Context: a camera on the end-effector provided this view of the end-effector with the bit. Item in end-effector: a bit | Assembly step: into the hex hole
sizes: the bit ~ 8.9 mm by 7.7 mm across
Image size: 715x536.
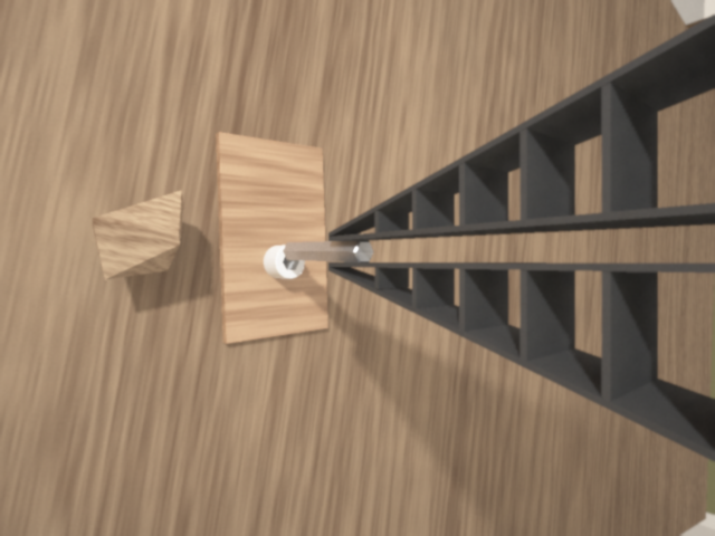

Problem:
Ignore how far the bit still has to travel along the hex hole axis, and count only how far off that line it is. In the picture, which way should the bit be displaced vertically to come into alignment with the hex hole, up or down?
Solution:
Down
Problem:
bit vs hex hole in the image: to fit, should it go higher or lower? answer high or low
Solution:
low
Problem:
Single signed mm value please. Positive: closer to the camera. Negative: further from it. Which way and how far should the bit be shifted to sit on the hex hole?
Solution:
-4
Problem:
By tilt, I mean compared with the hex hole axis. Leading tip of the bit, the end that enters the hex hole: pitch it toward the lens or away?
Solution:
Toward the lens
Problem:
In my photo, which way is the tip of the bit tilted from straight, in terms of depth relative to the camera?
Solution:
Away from the camera
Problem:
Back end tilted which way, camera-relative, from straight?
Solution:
Toward the camera.
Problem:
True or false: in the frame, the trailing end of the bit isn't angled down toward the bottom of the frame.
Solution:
False
